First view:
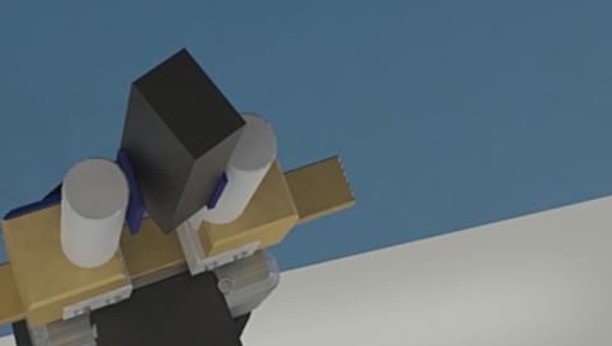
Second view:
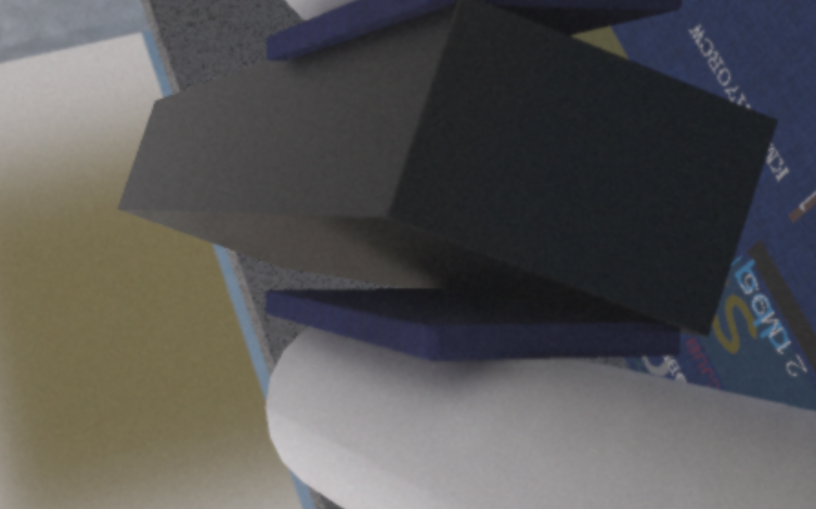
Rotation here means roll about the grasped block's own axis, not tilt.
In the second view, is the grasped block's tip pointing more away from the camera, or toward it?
away
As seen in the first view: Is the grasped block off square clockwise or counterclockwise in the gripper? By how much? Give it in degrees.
19 deg counterclockwise
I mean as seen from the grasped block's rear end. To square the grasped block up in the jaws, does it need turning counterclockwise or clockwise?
counterclockwise
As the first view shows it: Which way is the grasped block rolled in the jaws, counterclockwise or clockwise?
counterclockwise
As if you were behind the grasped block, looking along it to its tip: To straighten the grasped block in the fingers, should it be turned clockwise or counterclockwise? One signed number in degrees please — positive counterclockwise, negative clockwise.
19
